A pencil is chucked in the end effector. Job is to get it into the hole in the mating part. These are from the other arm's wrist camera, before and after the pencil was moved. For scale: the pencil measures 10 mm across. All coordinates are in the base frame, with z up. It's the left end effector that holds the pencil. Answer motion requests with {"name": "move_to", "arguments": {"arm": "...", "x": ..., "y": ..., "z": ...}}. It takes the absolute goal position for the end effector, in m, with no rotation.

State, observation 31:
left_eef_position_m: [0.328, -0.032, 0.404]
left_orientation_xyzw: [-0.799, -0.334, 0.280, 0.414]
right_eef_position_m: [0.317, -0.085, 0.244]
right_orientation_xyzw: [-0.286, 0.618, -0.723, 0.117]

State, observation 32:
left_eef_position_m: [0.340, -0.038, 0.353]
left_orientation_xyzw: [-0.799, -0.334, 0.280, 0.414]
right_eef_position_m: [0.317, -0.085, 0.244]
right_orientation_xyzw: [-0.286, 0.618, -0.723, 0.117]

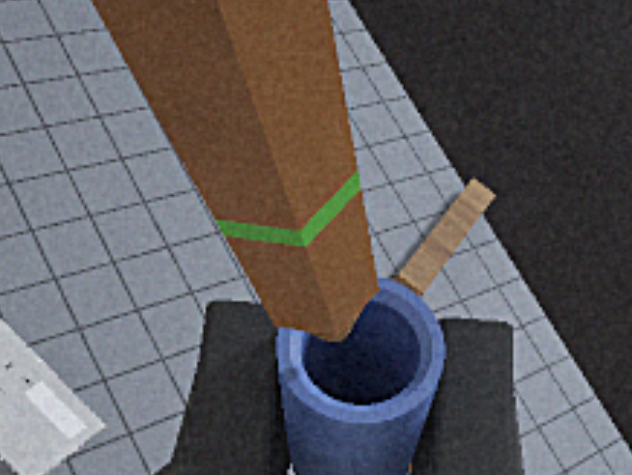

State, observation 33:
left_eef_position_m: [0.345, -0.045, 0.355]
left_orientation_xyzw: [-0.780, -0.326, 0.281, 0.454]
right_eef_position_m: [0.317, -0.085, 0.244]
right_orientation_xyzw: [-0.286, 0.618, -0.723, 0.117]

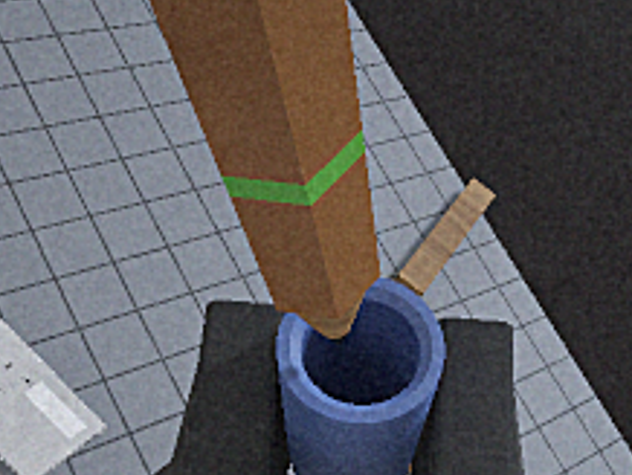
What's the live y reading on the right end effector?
-0.085
